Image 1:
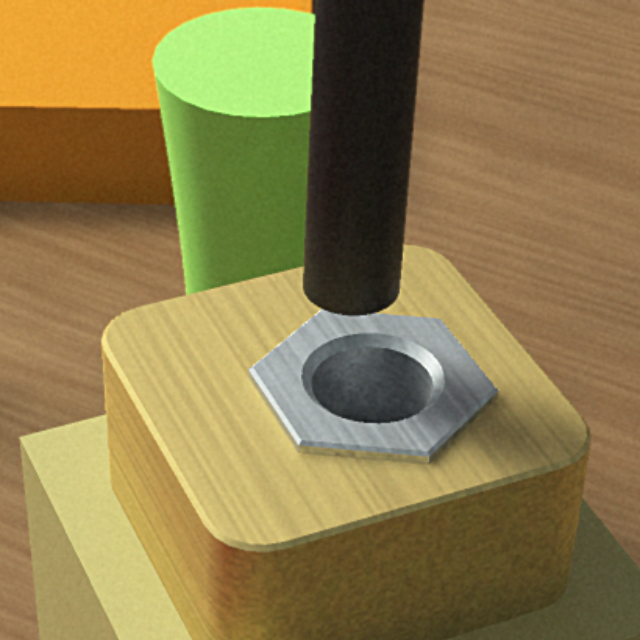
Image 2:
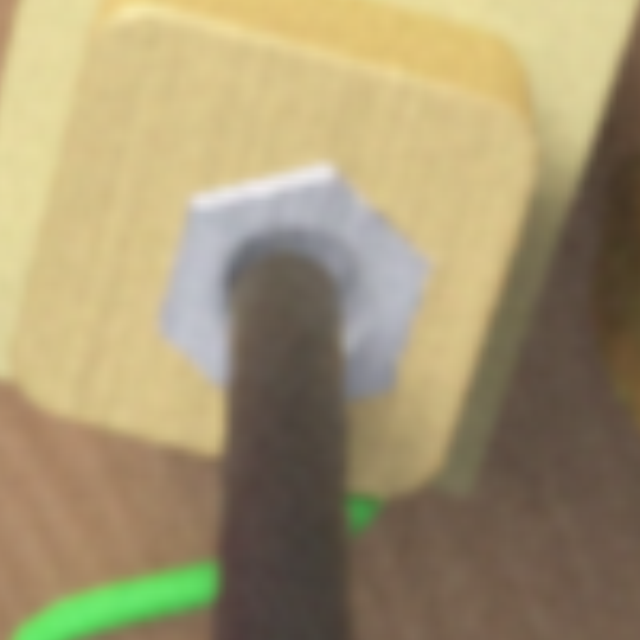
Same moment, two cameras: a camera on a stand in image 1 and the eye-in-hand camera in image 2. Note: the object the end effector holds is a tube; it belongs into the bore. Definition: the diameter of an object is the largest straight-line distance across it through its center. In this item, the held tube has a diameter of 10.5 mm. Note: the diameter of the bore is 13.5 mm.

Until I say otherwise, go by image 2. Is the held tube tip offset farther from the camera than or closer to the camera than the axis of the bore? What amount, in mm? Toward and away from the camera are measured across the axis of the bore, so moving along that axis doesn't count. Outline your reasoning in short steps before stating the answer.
Image 2: tip at [287, 303], bore at [293, 299]
Image 1: tip at [351, 286], bore at [372, 376]
Let g be the gap along the axis, d the offset away from image 2's camera, and s the offset to the right in image 2
s ≈ -0.5 mm
In image 2 it looks 0.4 mm out along the axis: 0.39 g + 0.92 d = 0.4
In image 1 it looks 9.6 mm out along the axis: 0.78 g - 0.48 d + 0.4 s = 9.6
Solving: g = 10.2 mm, d = -3.9 mm
Answer: 3.9 mm closer

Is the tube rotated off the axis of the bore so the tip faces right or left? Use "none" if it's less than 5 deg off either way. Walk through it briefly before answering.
Tip at [287, 303]
50 mm back along its center line: [283, 556]
If it were straight, that would be at [271, 556]
The difference has a component of 11.7 px right
At about 13.04 px/mm, that's 11.7 / 13.04 = 0.9 mm
Its back end leans asin(0.9 / 50) = 1° that way, so its tip points left
Answer: none
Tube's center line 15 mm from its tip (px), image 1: [358, 168]
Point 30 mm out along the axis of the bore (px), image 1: [386, 143]
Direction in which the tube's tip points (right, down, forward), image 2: [-0.01, -0.45, 0.89]
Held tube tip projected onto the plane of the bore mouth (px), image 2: [289, 262]
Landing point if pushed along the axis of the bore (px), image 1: [347, 360]

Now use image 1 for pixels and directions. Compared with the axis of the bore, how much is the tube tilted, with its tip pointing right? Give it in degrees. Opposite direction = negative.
-1
